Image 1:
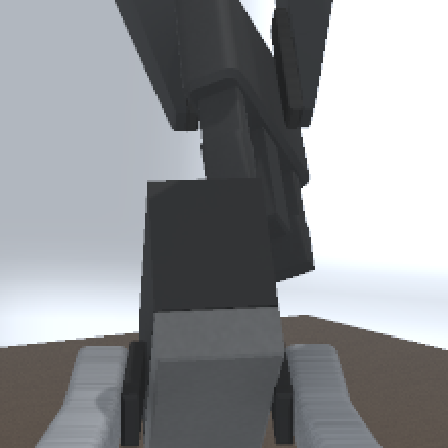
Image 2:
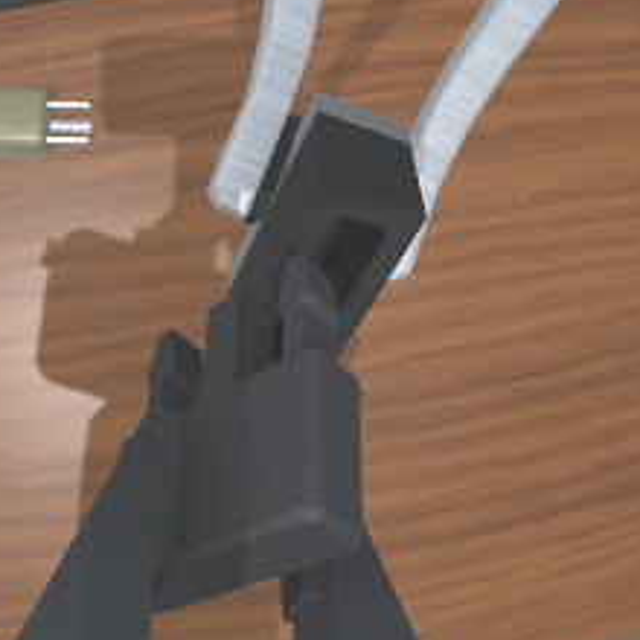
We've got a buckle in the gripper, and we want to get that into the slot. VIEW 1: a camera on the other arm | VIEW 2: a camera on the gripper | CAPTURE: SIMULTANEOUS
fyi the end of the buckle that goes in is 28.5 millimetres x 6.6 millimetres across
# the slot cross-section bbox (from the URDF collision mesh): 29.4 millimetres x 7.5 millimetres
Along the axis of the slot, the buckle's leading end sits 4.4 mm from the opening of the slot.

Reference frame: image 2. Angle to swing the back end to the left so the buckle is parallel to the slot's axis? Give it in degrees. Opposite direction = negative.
-1
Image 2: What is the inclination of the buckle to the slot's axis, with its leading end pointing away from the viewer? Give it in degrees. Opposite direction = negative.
-4
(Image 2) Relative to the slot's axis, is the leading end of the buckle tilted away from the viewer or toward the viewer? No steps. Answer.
Toward
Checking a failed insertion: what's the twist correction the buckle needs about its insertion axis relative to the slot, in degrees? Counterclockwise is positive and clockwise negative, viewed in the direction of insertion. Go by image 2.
28°
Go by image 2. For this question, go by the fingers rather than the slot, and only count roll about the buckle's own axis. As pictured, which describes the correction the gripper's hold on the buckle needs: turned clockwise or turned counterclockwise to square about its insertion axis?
It needs to be turned counterclockwise.
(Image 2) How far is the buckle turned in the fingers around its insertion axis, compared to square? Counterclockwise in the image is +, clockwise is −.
-28°
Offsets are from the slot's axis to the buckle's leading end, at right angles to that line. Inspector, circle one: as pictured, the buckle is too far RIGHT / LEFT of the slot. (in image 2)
Left
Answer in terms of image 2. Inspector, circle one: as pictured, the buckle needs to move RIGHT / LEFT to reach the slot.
Right
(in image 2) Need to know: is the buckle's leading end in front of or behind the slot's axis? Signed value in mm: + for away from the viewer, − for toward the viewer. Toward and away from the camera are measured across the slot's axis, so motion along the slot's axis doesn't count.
-2.1
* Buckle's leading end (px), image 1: [263, 232]
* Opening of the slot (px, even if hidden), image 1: [195, 255]
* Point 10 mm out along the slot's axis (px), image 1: [190, 194]
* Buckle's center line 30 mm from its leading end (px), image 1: [241, 80]
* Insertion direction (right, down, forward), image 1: [0.10, 0.69, -0.72]
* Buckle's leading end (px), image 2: [241, 310]
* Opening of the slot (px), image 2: [317, 299]
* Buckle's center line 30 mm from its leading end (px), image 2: [226, 504]
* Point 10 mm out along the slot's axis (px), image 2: [320, 351]
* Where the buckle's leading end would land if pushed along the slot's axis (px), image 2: [242, 288]
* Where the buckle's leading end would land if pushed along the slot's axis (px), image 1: [267, 259]
